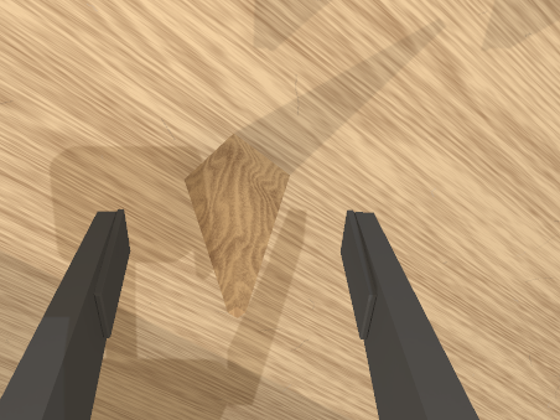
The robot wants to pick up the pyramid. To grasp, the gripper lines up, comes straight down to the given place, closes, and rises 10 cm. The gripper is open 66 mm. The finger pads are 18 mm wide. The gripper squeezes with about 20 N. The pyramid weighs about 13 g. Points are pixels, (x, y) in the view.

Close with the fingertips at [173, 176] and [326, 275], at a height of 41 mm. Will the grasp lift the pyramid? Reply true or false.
true
